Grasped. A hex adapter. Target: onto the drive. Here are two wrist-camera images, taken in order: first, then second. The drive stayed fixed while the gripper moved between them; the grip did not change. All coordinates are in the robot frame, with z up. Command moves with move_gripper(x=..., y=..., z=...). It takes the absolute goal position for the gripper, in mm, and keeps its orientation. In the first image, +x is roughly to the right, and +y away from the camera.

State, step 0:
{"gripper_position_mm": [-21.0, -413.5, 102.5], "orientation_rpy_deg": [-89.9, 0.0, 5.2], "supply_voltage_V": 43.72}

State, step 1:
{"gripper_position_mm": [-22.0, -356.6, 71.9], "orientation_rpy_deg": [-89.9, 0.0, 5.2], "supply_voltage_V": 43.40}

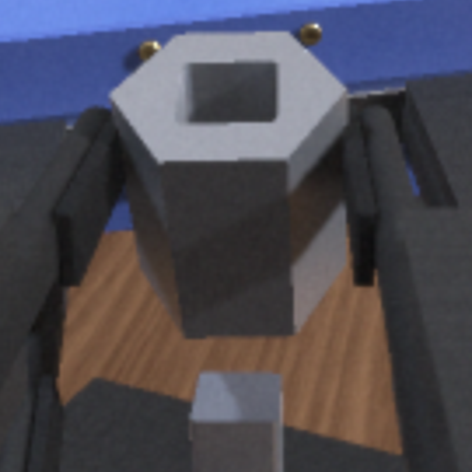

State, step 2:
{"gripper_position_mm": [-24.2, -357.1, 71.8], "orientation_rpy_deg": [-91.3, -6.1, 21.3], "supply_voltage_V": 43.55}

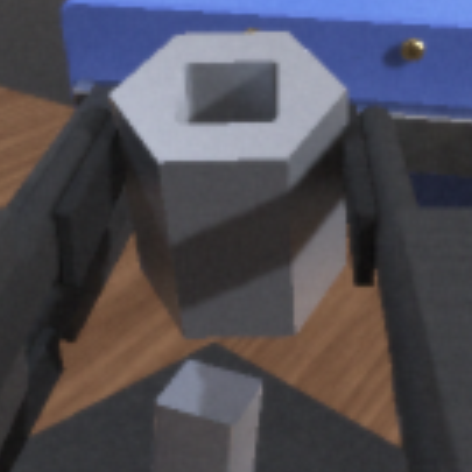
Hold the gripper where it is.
move_gripper(x=-24.2, y=-357.1, z=71.8)
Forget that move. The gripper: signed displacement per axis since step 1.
[-2.2, -0.5, -0.1]
